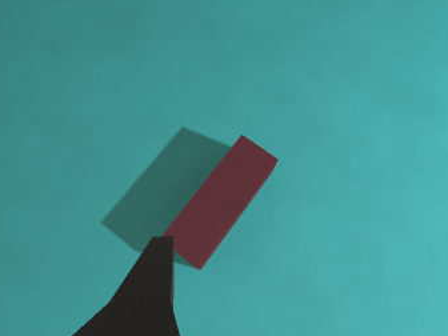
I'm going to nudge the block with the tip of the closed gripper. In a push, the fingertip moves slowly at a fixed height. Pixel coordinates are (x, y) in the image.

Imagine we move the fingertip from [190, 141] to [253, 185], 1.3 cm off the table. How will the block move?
It slides, and turns clockwise by about 50° (seen from above).
